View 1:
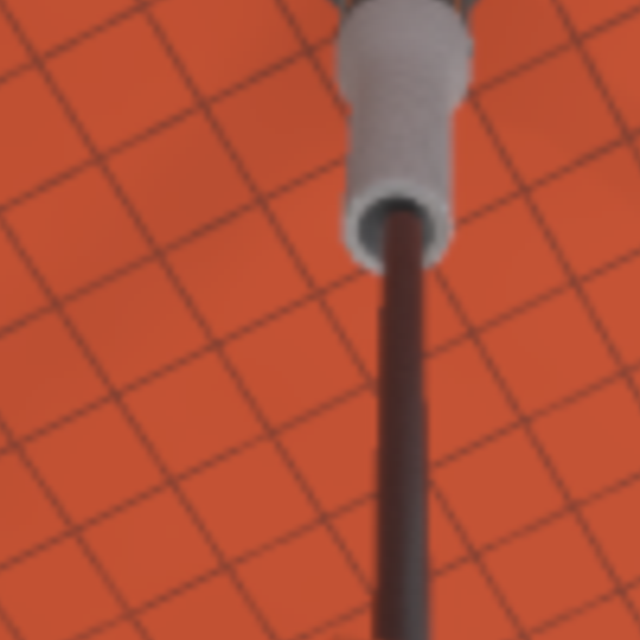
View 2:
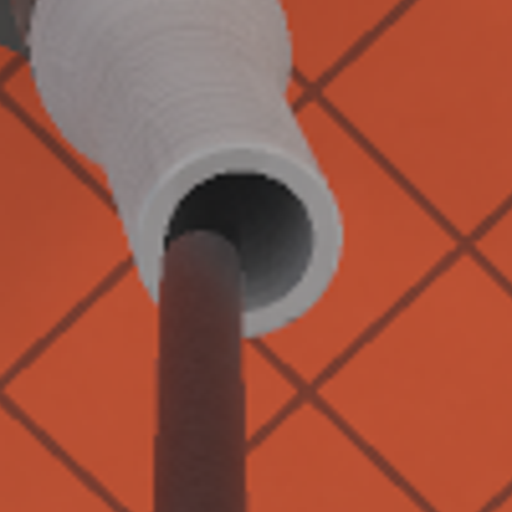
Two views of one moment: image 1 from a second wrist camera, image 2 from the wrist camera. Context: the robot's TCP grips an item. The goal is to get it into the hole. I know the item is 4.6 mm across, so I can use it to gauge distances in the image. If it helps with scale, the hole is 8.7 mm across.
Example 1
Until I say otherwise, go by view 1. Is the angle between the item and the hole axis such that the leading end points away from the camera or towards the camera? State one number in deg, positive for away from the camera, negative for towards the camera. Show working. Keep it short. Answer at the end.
Leading end at (402, 230)
50 mm back along its center line: (402, 455)
If it were straight, that would be at (391, 511)
The difference has a component of 54.0 px towards the camera
At about 9.42 px/mm, that's 54.0 / 9.42 = 5.7 mm
Its back end leans asin(5.7 / 50) = 7° that way, so its leading end points away from the camera
Final answer: 7
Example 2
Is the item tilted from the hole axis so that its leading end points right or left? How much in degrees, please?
1° left
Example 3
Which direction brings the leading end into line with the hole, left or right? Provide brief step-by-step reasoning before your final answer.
Leading end at (402, 230), hole at (396, 230)
Gap along the axis ≈ 4.7 mm
Pushed straight in, it lands at (403, 209)
Its miss has a component of 6.1 px right
Scale that way ≈ 9.18 px/mm
Offset = 6.1 / 9.18 = 0.7 mm
Final answer: Left
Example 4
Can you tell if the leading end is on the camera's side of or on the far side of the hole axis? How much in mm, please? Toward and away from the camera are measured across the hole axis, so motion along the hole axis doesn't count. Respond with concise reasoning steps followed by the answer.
View 1: leading end at (402, 230), hole at (396, 230)
View 2: leading end at (201, 269), hole at (239, 242)
Let g be the gap along the axis, d the offset away from view 1's camera, and s the offset to the right in view 1
s ≈ 0.7 mm
In view 1 it looks 0.0 mm out along the axis: 0.49 g + 0.87 d = 0.0
In view 2 it looks -2.6 mm across the axis (right is positive): 0.99 d + 0.11 s = -2.6
Solving: g = 4.8 mm, d = -2.7 mm
Final answer: 2.7 mm to the camera's side
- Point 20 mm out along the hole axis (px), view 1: (392, 327)
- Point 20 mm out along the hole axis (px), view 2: (285, 353)
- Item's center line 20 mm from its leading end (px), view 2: (200, 392)
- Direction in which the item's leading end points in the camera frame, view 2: [-0.15, -0.33, 0.93]
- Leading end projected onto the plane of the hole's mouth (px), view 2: (191, 244)
